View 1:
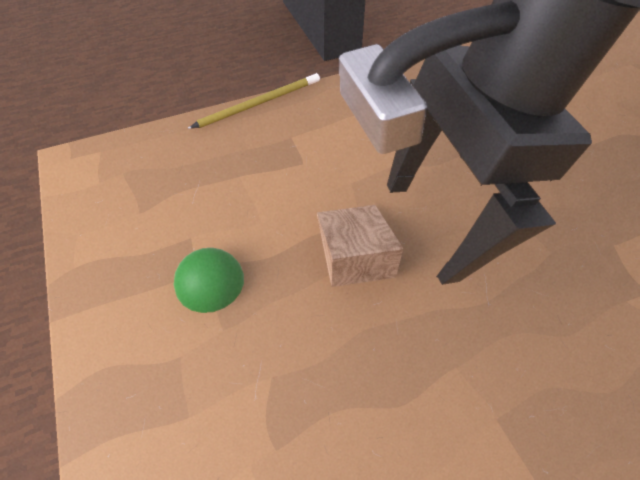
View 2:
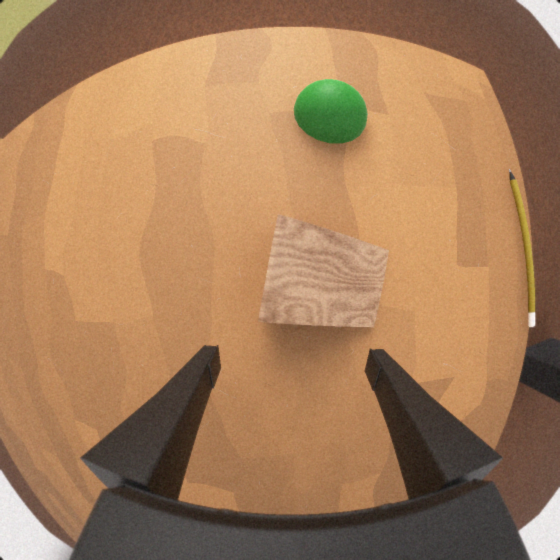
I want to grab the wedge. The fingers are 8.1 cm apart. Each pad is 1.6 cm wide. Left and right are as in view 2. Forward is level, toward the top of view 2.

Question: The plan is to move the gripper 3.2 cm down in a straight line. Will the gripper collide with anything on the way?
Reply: Yes.
